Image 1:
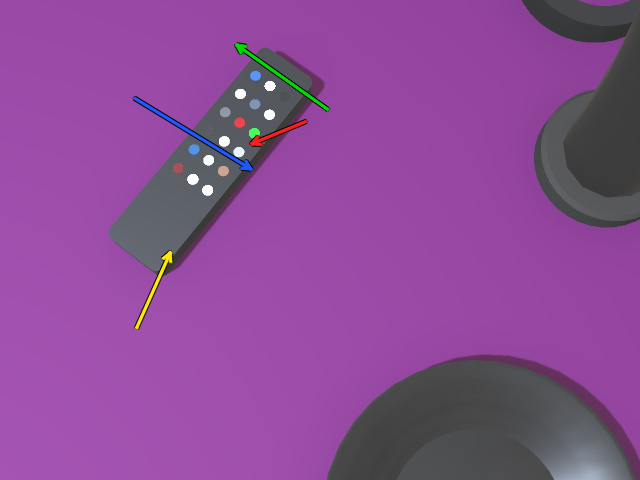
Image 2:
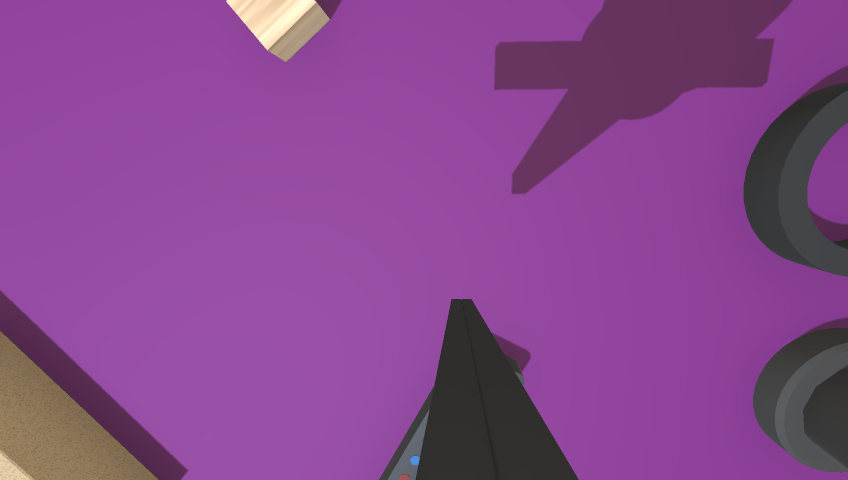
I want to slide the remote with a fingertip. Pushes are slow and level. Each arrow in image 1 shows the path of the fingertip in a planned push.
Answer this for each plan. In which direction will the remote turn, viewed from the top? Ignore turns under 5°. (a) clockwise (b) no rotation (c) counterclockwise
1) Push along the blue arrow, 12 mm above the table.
a
